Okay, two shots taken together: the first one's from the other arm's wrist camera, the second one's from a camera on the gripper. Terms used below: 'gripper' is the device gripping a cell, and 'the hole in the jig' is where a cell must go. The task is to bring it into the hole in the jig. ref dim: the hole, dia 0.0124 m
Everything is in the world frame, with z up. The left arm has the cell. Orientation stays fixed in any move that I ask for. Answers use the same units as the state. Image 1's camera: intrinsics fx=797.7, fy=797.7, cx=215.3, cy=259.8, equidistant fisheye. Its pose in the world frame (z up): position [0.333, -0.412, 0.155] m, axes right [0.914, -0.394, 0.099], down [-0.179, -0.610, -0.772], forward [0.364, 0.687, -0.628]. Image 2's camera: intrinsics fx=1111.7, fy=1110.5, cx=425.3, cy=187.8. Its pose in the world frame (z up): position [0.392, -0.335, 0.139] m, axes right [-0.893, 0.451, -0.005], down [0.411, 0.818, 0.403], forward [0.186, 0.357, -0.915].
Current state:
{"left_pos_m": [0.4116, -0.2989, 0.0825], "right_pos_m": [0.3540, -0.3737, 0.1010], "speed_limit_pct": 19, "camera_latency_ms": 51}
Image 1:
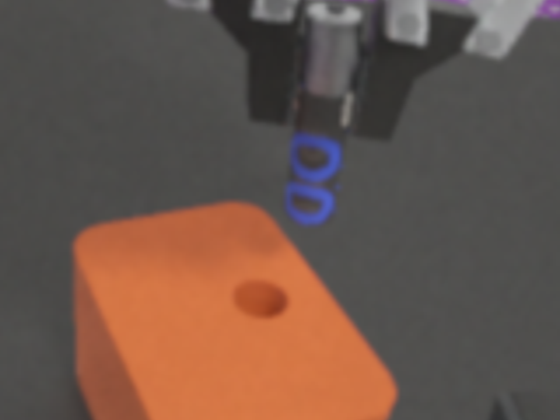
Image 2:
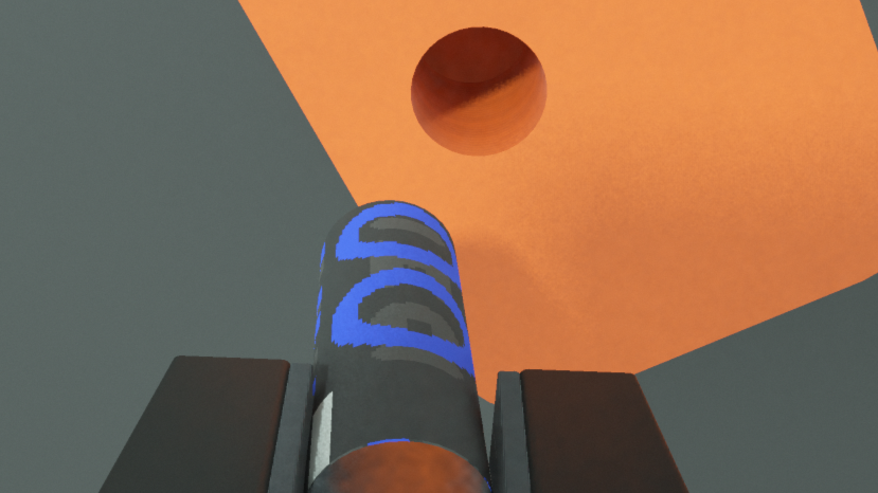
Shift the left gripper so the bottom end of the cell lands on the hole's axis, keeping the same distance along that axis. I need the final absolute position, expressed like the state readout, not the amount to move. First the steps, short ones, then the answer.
Now at [0.4116, -0.2989, 0.0825]
Move by [-0.0101, -0.0030, 0.0000]
x: 0.4116 - 0.0101 = 0.4015
y: -0.2989 - 0.0030 = -0.3019
z: 0.0825 + 0.0000 = 0.0825
Answer: [0.4015, -0.3019, 0.0825]

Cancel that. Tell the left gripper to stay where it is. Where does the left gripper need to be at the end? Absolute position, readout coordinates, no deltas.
[0.4116, -0.2989, 0.0825]
